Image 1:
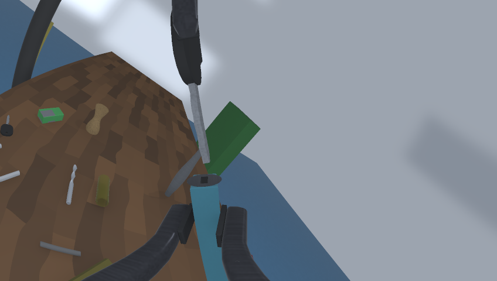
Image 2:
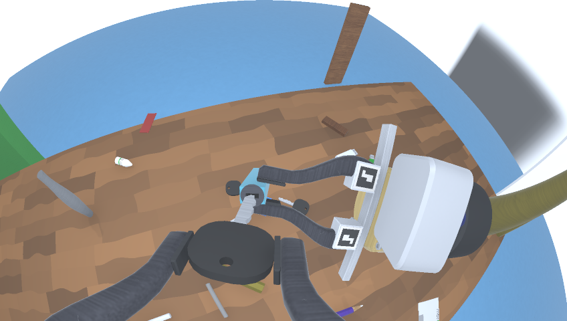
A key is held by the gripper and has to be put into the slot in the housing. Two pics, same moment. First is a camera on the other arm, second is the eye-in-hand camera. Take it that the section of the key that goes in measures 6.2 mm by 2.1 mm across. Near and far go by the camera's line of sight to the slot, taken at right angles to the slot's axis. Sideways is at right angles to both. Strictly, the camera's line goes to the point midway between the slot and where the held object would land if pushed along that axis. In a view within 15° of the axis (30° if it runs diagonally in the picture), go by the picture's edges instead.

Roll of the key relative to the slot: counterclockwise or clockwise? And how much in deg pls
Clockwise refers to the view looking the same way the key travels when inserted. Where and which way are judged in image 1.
8° clockwise

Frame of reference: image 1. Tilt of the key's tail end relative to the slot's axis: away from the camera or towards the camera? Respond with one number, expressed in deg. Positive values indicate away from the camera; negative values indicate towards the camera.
+3

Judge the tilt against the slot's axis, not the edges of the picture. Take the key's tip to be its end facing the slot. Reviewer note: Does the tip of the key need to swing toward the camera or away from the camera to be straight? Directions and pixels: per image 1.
The tip needs to swing 3° away from the camera.

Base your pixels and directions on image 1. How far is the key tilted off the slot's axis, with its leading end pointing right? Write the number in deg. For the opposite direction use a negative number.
+8

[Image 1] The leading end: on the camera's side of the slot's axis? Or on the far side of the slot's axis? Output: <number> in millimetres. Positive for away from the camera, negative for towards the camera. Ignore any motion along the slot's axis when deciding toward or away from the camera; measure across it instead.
-1.0

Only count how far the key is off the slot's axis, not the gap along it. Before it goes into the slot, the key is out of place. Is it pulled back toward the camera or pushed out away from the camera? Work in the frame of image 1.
Pulled back

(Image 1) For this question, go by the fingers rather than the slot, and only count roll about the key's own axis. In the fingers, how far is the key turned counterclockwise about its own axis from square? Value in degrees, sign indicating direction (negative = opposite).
-8

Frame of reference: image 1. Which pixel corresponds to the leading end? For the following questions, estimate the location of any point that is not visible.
(206, 162)

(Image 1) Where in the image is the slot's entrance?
(204, 179)

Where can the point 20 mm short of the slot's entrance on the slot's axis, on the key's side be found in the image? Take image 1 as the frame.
(200, 121)

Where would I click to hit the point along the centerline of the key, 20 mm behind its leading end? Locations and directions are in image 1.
(195, 102)

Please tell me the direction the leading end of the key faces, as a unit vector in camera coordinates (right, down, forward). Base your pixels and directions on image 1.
[0.16, 0.98, 0.15]

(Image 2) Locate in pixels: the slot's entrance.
(252, 195)

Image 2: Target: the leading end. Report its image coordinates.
(252, 197)

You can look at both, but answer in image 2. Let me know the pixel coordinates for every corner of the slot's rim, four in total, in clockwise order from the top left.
(245, 193), (258, 193), (258, 198), (245, 198)

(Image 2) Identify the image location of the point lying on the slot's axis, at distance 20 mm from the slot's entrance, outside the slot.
(246, 209)

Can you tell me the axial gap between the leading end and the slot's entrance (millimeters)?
6.5

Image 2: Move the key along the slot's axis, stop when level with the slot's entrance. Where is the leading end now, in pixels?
(254, 193)

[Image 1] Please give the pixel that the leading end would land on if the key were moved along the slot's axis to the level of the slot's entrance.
(208, 180)
